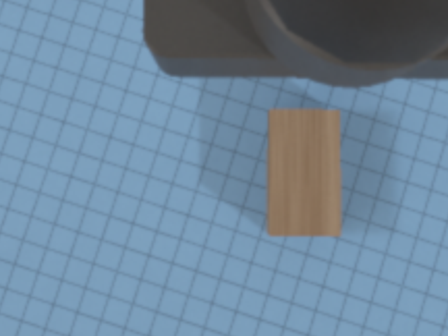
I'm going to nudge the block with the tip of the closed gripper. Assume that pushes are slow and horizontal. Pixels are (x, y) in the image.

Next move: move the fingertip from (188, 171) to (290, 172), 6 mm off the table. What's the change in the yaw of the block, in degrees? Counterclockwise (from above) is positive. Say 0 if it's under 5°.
0

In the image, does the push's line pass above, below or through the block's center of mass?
Through it

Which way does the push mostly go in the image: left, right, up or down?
right
